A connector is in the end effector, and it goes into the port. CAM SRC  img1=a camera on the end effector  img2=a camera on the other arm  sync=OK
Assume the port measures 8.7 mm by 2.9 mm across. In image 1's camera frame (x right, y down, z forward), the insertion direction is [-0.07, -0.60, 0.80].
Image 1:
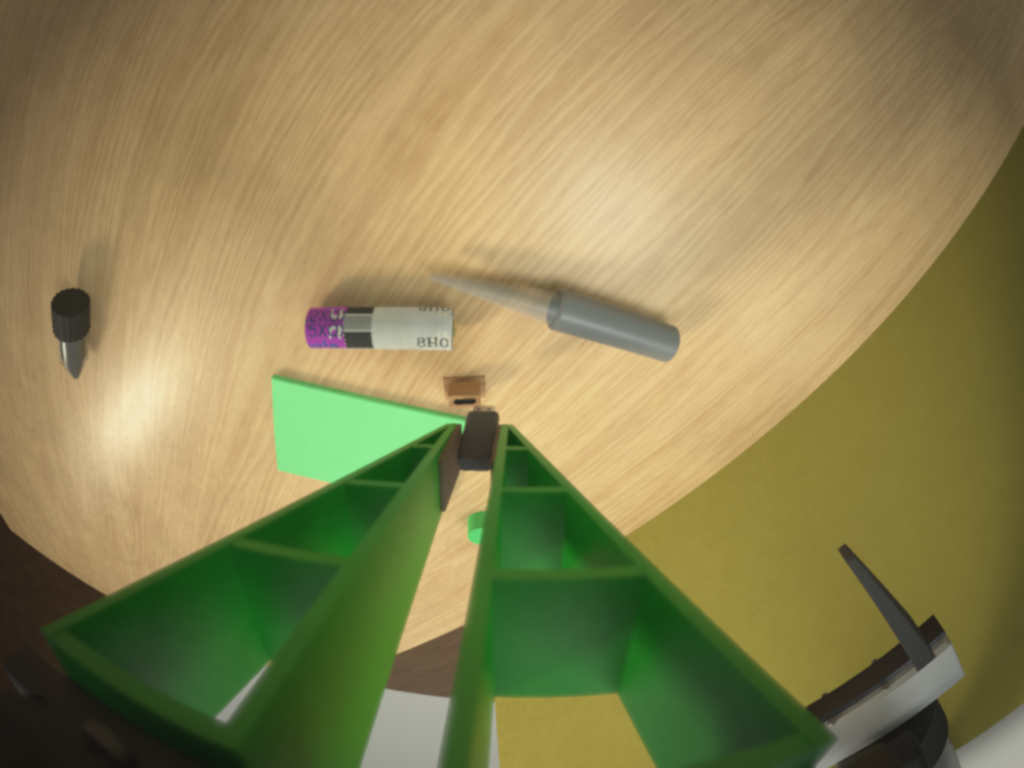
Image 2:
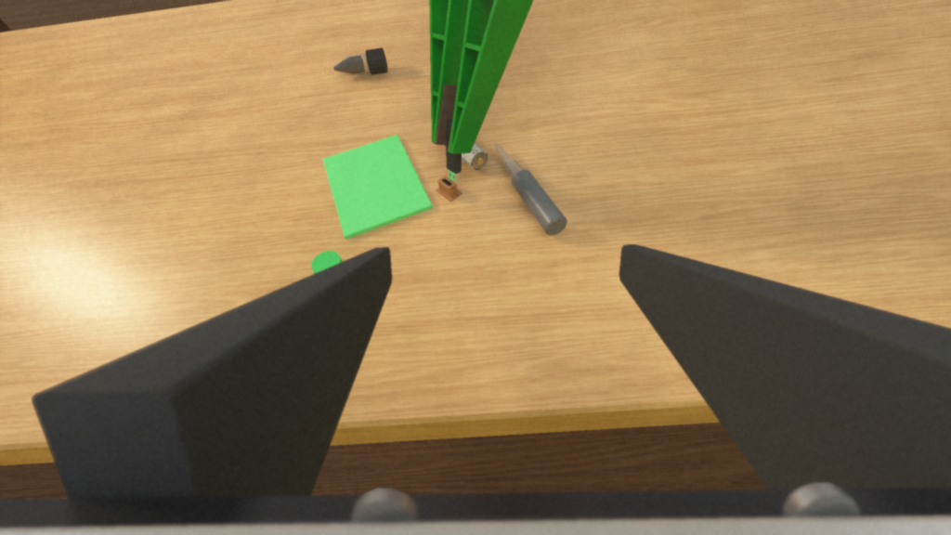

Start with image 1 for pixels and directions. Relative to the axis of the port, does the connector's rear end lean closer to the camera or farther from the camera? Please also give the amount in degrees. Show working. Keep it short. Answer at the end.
If it were straight, the connector would be seen about 41° from end-on
It's seen about 26° from end-on
Its rear end leans 41 - 26 = 15° closer to the camera, so its tip points farther from the camera
So: 15° closer

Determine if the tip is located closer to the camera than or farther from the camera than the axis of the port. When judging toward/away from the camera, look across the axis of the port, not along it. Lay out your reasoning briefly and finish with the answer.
Image 1: tip at [484, 408], port at [464, 401]
Image 2: tip at [453, 180], port at [446, 182]
Let g be the gap along the axis, d the offset away from image 1's camera, and s the offset to the right in image 1
s ≈ 7.3 mm
In image 1 it looks 2.4 mm out along the axis: 0.64 g + 0.76 d - 0.03 s = 2.4
In image 2 it looks 0.3 mm out along the axis: 0.76 g - 0.31 d - 0.57 s = 0.3
Solving: g = 5.4 mm, d = -1.1 mm
So: Closer

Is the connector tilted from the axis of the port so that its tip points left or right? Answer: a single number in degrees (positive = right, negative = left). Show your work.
Tip at [484, 408]
30 mm back along its center line: [477, 451]
If it were straight, that would be at [488, 471]
The difference has a component of 10.3 px left
At about 3.29 px/mm, that's 10.3 / 3.29 = 3.1 mm
Its rear end leans asin(3.1 / 30) = 6° that way, so its tip points right
So: 6
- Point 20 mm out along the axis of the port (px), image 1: [464, 439]
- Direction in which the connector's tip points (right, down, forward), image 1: [0.03, -0.36, 0.93]
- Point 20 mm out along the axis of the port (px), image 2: [441, 157]
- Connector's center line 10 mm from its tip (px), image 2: [453, 165]
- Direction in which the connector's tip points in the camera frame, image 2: [-0.04, 0.78, 0.62]
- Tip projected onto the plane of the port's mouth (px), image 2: [454, 186]
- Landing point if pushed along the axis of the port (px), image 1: [484, 398]

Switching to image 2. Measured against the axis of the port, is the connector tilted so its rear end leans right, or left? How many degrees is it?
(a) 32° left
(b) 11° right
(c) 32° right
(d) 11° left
b

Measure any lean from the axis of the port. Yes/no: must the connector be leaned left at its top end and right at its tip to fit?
yes
